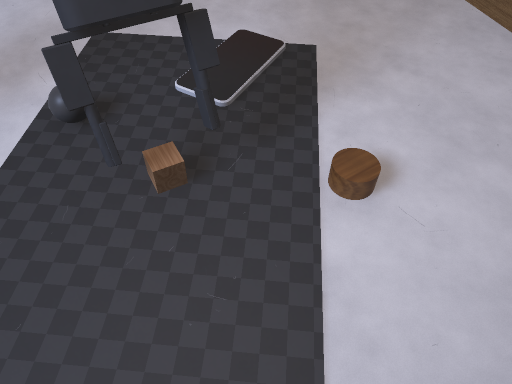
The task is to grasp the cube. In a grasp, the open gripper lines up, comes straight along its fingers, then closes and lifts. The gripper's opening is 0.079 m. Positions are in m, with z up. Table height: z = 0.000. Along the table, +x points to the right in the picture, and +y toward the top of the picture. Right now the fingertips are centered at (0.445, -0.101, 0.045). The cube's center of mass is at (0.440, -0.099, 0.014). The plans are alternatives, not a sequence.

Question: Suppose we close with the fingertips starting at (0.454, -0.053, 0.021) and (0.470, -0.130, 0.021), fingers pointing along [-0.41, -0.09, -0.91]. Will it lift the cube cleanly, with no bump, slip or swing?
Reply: No

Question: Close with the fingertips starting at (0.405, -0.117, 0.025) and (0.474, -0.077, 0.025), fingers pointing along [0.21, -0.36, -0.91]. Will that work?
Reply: Yes

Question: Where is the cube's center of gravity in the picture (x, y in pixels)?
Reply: (165, 167)
